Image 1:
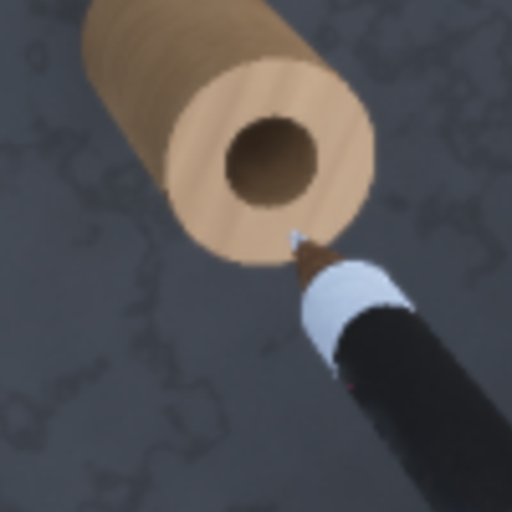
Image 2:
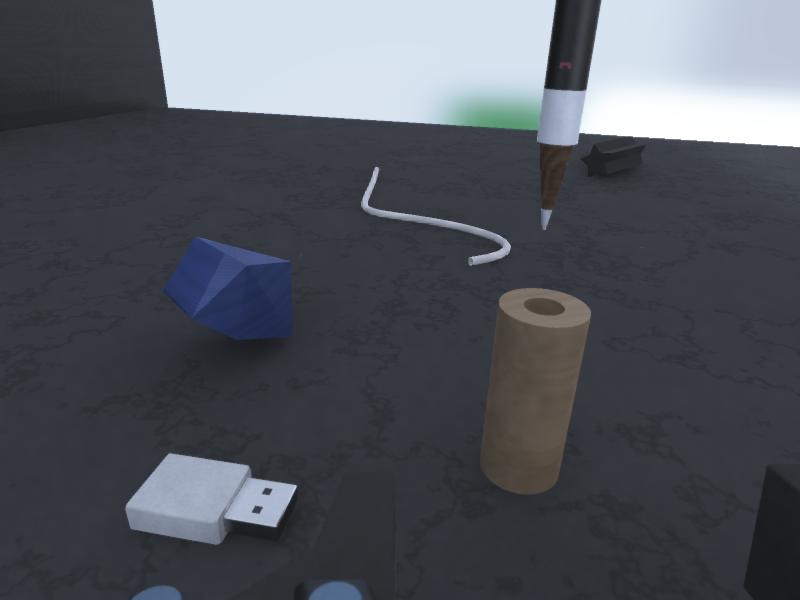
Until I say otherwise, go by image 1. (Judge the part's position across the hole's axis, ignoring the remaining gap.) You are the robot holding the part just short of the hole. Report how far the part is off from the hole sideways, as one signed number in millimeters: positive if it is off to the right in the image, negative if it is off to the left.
-2.4 mm
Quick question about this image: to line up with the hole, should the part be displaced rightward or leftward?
It should be displaced rightward.
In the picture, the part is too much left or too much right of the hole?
Too much left
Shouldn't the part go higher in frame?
Yes
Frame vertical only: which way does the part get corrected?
Toward the top
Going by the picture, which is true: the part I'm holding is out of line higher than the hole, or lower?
lower
